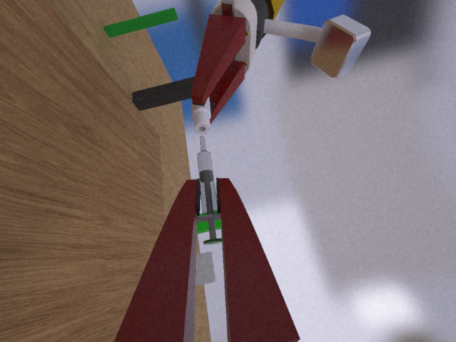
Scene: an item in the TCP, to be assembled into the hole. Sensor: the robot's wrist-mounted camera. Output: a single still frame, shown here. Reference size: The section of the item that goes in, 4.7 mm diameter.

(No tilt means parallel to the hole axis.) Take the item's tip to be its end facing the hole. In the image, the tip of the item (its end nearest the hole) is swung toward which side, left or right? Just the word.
left

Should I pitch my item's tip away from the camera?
Yes.

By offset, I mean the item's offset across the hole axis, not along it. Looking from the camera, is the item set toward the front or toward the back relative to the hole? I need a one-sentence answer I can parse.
It is set toward the front.
